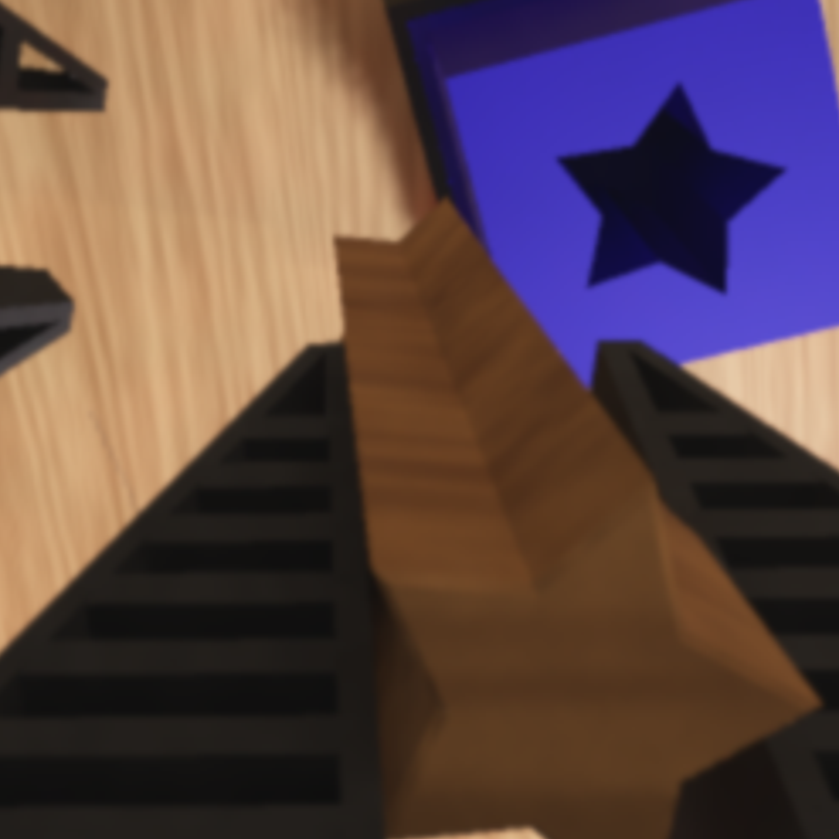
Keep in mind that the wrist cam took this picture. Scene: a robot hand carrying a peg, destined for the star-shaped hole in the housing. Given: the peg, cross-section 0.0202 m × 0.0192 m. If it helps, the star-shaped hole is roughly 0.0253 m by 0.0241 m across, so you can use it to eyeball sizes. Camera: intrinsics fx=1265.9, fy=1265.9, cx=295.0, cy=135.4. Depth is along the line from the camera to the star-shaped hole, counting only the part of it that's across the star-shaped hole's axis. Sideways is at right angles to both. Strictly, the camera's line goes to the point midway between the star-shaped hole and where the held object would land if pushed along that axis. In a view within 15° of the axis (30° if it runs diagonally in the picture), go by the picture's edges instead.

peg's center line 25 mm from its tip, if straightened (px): [429, 391]
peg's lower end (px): [414, 291]
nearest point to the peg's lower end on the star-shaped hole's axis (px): [687, 221]

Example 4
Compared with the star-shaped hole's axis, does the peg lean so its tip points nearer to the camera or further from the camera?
further

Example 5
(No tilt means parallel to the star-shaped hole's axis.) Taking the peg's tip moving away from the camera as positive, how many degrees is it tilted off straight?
5.4°
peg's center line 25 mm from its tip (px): [439, 357]
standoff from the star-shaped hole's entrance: 8.5 mm

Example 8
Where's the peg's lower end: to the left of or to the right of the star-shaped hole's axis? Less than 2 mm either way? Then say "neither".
left

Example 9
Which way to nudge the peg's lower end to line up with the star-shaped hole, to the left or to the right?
right

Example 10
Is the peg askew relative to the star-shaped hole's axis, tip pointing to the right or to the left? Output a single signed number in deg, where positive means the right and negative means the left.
-4.8
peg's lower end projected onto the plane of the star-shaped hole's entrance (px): [410, 265]
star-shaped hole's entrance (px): [666, 199]
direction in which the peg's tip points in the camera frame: [0.01, -0.10, 0.99]

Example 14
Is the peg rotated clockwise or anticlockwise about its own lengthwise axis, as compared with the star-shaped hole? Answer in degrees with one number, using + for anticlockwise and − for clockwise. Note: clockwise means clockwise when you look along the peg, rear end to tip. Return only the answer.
-14.8

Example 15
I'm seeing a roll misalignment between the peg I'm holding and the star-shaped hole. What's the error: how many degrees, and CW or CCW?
14.8° CW
